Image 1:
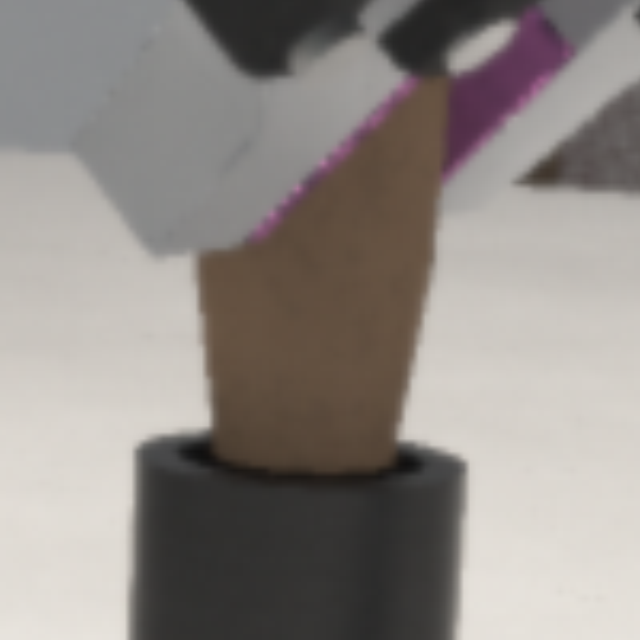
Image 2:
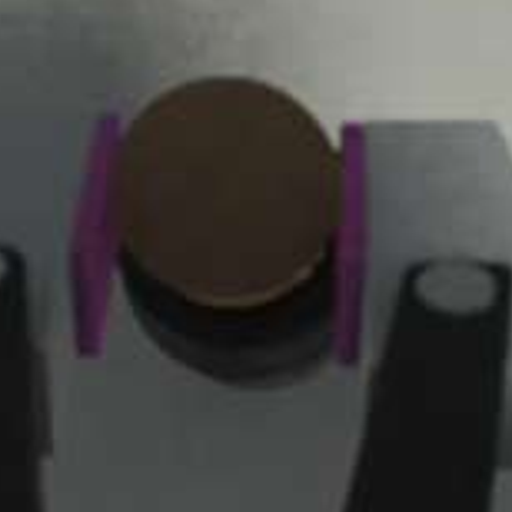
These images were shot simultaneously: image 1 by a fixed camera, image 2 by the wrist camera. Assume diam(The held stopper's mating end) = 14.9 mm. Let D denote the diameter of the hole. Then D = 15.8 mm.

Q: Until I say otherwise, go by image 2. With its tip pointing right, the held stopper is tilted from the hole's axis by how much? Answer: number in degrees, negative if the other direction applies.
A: 0
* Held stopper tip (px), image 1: (303, 455)
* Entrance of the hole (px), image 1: (299, 457)
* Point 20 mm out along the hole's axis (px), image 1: (315, 151)
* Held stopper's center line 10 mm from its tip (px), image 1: (310, 303)
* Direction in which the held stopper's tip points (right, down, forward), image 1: [-0.01, 0.99, 0.17]
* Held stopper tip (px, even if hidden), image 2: (237, 228)
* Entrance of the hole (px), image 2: (238, 225)
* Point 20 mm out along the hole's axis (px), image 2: (228, 193)
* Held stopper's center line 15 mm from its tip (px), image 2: (230, 205)
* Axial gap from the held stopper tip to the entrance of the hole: 0.2 mm
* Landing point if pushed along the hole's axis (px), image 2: (237, 228)
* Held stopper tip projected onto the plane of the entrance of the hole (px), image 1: (303, 458)
